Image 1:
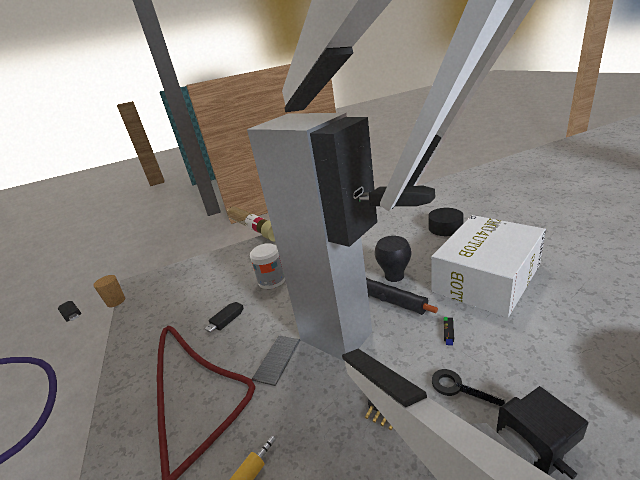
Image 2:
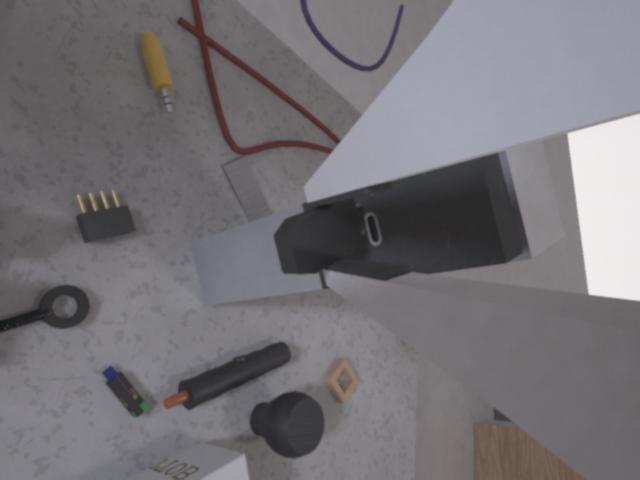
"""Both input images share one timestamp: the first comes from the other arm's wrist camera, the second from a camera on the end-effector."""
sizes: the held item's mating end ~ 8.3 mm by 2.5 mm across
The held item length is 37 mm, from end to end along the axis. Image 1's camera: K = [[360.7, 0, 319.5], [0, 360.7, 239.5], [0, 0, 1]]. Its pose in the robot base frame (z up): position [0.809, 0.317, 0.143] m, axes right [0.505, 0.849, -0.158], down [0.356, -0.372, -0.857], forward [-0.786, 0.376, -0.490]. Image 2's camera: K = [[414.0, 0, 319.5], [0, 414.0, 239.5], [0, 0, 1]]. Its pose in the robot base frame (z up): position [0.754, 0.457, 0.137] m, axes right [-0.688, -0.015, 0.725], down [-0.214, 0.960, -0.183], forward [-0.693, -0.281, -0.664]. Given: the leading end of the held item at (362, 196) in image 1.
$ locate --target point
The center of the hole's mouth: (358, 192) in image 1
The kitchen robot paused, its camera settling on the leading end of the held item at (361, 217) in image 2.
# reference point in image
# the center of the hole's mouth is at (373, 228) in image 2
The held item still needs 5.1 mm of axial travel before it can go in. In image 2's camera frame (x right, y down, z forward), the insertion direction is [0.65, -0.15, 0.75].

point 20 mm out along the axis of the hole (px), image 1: (391, 197)
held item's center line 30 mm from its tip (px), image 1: (418, 195)
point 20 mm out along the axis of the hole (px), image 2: (332, 238)
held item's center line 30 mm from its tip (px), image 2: (302, 245)
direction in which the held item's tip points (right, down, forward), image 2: [0.54, -0.27, 0.79]
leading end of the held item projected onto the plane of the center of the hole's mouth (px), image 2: (370, 215)
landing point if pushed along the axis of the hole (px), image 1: (354, 195)
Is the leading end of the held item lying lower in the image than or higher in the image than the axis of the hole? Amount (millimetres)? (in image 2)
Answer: higher, 4.3 mm
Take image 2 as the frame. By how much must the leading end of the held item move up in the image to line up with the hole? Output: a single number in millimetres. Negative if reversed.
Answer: -4.3
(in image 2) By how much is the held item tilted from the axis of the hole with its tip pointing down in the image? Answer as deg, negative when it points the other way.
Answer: -8
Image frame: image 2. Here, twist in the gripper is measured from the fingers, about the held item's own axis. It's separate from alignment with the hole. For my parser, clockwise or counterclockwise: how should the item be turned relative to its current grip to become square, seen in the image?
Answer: counterclockwise
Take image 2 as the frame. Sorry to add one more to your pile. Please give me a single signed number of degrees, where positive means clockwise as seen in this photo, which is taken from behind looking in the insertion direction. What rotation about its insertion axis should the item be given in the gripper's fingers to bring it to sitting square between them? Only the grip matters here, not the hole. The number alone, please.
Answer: -4
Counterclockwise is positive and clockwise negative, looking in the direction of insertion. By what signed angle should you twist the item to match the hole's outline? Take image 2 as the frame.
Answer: +8°
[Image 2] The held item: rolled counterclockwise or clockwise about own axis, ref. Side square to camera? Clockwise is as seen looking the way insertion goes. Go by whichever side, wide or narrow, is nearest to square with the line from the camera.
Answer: clockwise
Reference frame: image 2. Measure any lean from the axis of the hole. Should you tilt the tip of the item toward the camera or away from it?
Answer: toward
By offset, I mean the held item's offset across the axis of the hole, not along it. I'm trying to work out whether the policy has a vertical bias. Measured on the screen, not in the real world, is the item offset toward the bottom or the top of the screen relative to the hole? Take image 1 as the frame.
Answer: Bottom
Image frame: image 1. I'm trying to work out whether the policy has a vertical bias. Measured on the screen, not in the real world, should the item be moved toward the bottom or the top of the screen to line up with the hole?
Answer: Top
